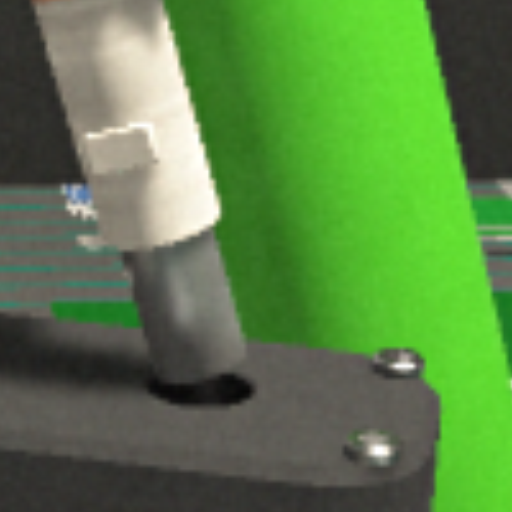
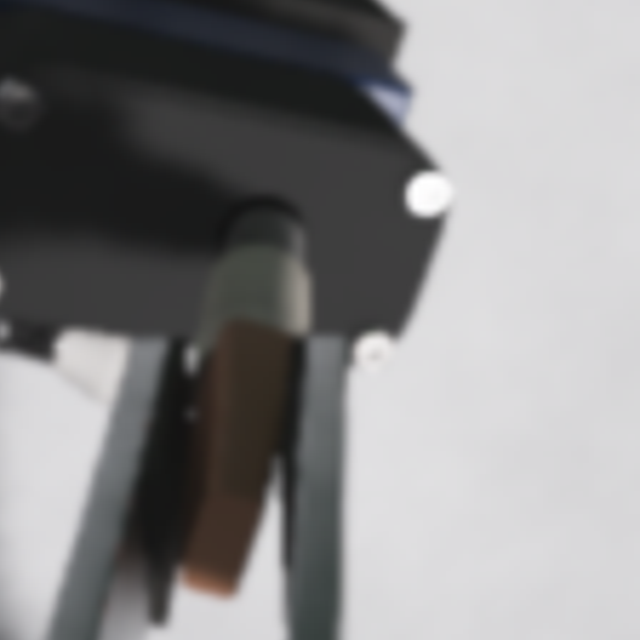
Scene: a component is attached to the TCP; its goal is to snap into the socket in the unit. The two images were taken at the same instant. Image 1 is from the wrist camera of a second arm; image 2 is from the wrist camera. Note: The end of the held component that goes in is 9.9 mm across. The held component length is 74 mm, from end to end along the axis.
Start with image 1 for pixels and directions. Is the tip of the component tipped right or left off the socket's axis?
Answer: right
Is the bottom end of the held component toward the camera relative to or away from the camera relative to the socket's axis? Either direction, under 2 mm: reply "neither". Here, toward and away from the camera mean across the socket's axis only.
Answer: neither
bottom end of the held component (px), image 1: (202, 364)
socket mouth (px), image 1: (200, 385)
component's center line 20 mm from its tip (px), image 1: (151, 188)
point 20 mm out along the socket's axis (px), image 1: (209, 205)
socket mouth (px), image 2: (261, 236)
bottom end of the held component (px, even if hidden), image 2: (265, 243)
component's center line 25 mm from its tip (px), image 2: (254, 324)
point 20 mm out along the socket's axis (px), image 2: (301, 302)
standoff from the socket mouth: 2 mm
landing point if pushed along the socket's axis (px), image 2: (261, 236)
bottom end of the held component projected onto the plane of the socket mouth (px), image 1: (201, 385)
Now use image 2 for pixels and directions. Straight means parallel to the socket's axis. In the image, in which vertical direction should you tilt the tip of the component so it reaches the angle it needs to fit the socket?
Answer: Up
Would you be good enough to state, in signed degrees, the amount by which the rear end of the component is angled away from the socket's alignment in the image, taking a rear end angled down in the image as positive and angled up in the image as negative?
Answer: -2°
